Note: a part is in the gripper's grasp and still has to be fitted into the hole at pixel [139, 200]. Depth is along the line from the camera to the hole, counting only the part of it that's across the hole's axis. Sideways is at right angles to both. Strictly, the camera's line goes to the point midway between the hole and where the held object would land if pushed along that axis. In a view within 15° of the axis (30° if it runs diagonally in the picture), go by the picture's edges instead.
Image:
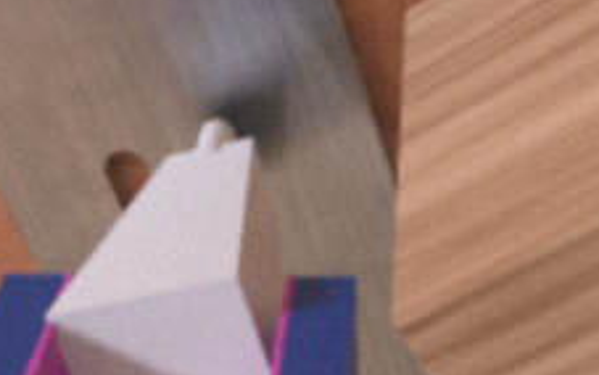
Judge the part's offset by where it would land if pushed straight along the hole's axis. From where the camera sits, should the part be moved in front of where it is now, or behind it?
behind
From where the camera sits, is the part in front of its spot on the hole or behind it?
in front
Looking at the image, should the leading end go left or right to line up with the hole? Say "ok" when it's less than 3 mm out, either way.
left
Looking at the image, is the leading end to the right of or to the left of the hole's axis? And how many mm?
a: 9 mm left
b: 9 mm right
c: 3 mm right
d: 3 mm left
b
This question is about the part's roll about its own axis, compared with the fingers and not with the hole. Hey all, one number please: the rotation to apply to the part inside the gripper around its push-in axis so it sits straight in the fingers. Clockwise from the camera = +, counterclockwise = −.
14°
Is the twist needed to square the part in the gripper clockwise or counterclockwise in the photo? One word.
clockwise
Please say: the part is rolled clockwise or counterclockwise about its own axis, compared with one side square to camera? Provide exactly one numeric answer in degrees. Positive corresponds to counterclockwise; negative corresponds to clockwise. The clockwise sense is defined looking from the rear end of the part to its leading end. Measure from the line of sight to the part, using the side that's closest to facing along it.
31
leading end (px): [229, 164]
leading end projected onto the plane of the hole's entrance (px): [233, 151]
